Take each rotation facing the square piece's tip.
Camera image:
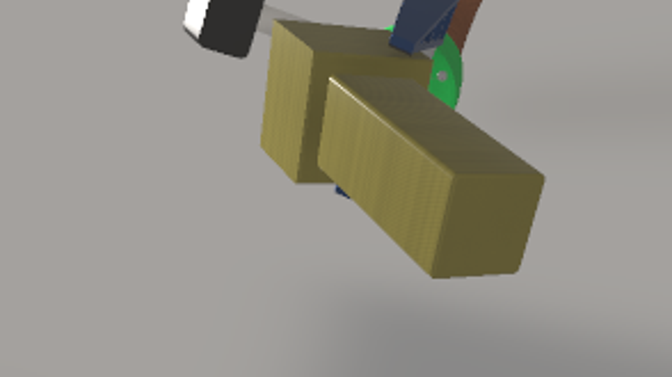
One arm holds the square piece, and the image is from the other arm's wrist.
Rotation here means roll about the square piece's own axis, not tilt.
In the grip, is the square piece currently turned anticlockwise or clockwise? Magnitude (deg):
anticlockwise, 12°

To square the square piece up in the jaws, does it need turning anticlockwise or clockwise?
clockwise

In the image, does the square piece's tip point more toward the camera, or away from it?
toward
